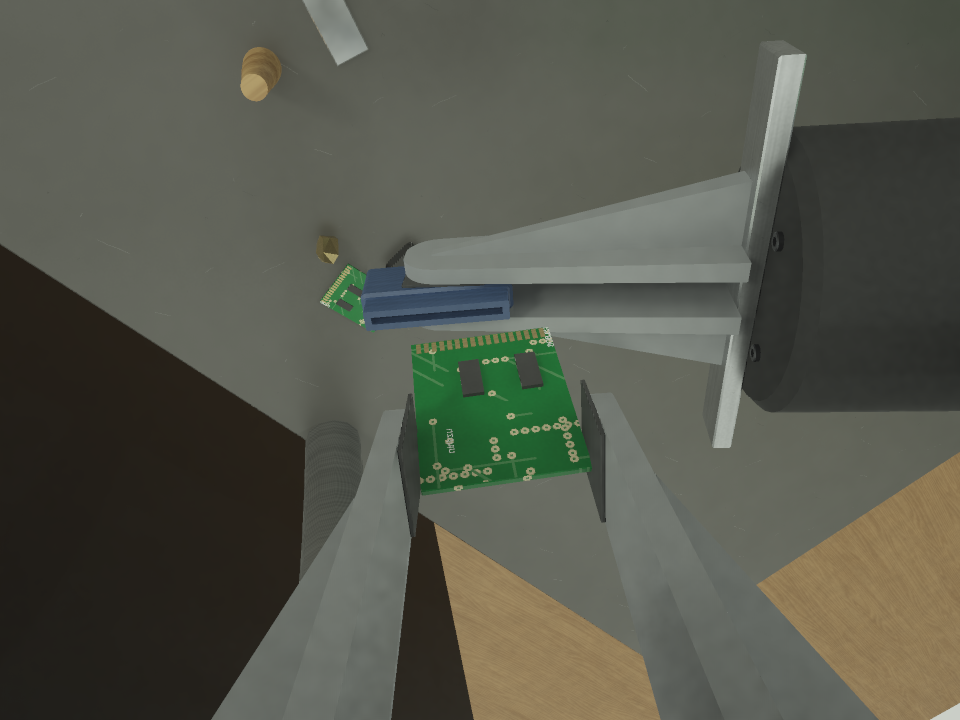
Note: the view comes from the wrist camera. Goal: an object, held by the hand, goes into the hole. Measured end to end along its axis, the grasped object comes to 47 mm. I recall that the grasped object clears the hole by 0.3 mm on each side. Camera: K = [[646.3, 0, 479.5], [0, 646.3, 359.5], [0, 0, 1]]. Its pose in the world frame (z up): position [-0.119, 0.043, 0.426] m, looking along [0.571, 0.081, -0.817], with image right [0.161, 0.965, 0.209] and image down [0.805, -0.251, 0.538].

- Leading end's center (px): (479, 337)
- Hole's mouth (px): (436, 315)
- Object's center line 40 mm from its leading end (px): (502, 456)
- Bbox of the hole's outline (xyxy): [370, 307, 502, 324]
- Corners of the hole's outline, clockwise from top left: (370, 318), (502, 307), (502, 313), (372, 324)
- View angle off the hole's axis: 31 degrees
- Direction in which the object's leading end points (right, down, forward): [-0.12, -0.66, 0.74]
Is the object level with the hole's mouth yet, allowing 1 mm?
No
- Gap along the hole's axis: 12.6 mm
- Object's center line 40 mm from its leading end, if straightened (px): (485, 442)
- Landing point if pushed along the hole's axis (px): (478, 312)
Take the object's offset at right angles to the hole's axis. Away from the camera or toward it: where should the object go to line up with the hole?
Away from it
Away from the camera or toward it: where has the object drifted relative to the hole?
Toward it
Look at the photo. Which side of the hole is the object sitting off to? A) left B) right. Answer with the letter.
B
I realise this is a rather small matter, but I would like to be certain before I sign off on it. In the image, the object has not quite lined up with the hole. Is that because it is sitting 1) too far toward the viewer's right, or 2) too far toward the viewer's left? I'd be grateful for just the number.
1
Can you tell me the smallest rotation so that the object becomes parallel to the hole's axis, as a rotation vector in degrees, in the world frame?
[4, -7, -1]
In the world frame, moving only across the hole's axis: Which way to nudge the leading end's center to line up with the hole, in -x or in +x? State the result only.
-x
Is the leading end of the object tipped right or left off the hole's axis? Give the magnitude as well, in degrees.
Left, 6 degrees
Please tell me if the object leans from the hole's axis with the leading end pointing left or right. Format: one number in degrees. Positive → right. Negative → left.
-6
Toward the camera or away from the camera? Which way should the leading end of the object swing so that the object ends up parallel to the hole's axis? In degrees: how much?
Away, 7 degrees
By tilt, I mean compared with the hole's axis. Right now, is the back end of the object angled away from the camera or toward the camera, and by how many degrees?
Away from the camera, 7 degrees
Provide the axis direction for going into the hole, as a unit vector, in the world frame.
[0.00, 0.18, -0.98]
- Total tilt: 9 degrees
